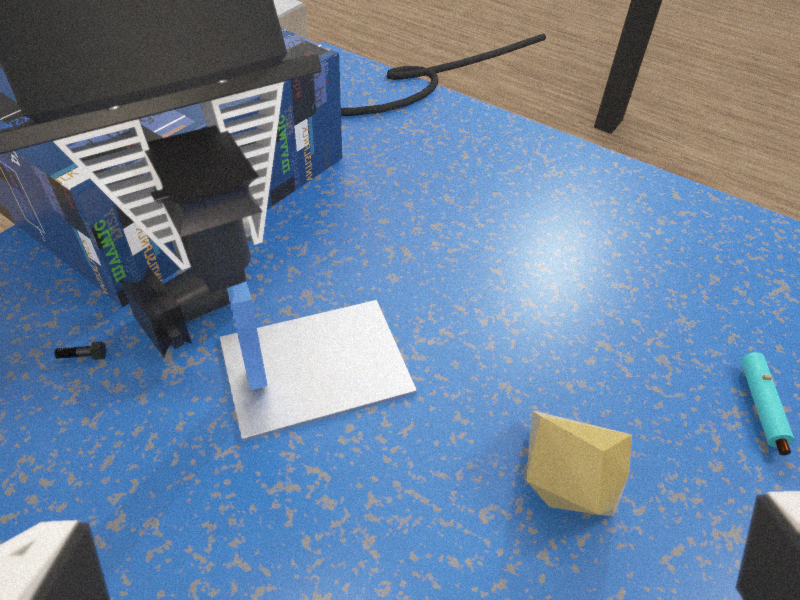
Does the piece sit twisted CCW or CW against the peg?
It sits twisted 11° CCW.

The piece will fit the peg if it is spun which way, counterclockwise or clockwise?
clockwise

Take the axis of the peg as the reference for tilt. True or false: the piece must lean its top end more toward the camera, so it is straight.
False

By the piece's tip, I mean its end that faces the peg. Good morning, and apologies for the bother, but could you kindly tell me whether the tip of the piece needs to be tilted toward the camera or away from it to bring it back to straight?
Toward

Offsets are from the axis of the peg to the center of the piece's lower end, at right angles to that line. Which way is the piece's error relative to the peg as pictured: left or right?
Left

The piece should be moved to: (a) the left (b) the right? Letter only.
b

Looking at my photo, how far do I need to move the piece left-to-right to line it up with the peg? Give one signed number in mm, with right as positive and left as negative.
+5 mm

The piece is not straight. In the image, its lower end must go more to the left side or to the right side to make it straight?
right
